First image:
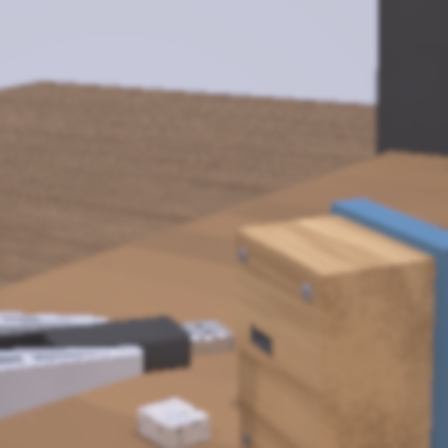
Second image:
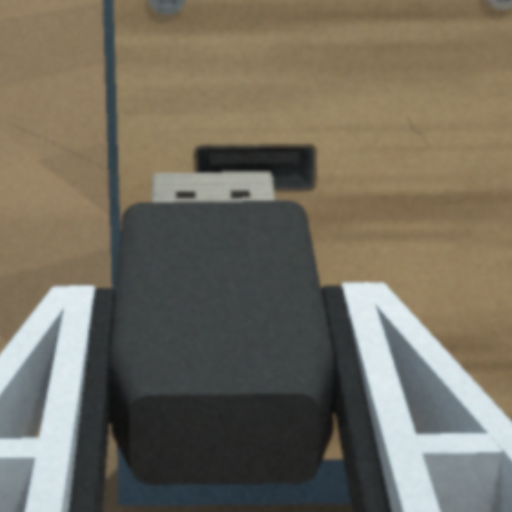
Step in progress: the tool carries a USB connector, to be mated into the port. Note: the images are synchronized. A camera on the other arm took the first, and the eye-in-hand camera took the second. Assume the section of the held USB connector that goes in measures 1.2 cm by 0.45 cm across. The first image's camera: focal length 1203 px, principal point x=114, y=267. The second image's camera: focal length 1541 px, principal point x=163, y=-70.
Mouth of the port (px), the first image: x=261, y=340
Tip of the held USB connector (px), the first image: x=224, y=335
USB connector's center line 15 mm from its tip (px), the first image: x=168, y=342
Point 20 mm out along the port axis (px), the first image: x=186, y=353
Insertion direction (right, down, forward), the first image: [0.94, -0.13, 0.30]
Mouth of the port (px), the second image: x=255, y=168
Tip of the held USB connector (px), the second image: x=212, y=192
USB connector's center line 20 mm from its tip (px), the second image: x=216, y=283
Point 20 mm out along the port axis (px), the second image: x=264, y=260
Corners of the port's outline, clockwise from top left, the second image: x=197, y=148, x=313, y=147, x=312, y=188, x=197, y=189
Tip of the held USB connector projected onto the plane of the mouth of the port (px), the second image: x=210, y=159
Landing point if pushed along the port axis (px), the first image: x=253, y=331
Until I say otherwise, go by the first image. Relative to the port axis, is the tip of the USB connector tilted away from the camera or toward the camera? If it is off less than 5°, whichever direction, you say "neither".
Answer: neither
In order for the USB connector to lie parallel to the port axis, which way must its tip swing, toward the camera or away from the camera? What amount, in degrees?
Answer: 1° toward
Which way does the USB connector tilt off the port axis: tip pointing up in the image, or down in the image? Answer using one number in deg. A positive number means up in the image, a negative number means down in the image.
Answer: -2
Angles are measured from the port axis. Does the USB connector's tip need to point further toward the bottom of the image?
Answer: No
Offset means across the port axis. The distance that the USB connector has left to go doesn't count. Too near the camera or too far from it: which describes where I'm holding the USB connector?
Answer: Too far from it.
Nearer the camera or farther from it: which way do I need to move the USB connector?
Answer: Nearer the camera.
